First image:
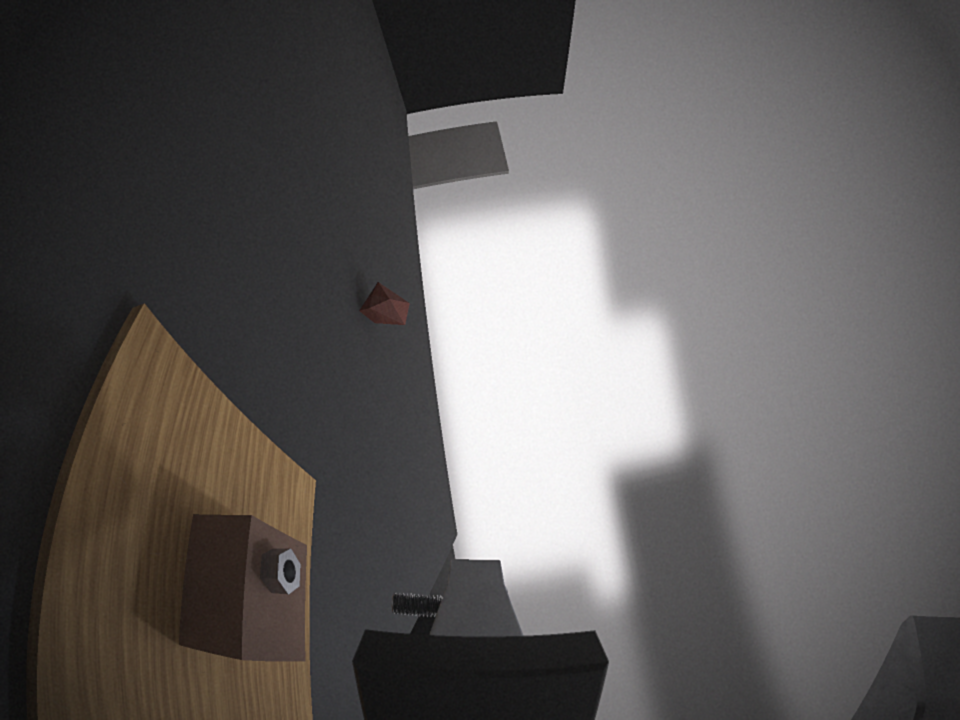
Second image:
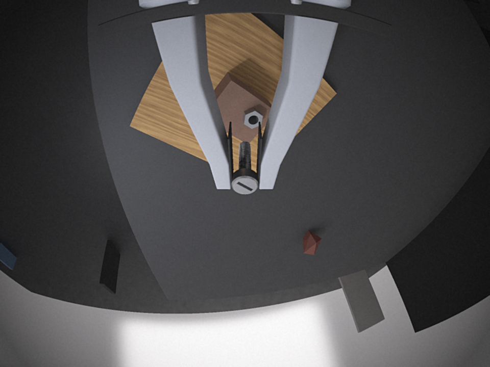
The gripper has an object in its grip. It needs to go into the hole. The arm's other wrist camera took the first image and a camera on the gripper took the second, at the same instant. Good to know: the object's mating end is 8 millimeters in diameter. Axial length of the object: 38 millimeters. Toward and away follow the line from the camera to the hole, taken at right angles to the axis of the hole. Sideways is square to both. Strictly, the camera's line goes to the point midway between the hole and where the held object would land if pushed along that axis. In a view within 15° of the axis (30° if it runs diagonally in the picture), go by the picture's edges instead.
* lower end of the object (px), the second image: [244, 145]
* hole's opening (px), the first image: [289, 571]
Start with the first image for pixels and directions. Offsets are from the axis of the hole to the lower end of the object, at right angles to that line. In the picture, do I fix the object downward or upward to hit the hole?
Fix it upward in the picture.
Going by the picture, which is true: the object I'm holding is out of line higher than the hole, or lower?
lower
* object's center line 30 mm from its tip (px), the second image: [244, 176]
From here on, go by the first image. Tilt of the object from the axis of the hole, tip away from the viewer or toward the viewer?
toward
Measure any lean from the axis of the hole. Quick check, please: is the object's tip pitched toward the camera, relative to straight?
Yes
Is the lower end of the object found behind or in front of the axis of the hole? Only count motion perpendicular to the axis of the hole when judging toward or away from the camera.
behind
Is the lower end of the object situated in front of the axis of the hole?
no
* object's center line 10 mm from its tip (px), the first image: [422, 605]
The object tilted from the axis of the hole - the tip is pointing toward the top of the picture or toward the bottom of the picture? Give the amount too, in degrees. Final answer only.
up, 7°
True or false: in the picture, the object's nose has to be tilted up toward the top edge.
False
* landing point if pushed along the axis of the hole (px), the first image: [300, 602]
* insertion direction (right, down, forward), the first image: [-0.99, 0.16, 0.03]
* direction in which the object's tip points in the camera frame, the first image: [-1.00, -0.01, -0.01]
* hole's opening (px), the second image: [253, 120]
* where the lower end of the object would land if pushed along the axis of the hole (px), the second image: [237, 121]
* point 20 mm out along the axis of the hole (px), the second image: [258, 131]
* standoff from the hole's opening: 3.64 cm
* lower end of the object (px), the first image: [393, 603]
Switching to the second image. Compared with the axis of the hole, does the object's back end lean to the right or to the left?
left
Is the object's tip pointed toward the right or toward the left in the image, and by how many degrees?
Toward the right, 10°
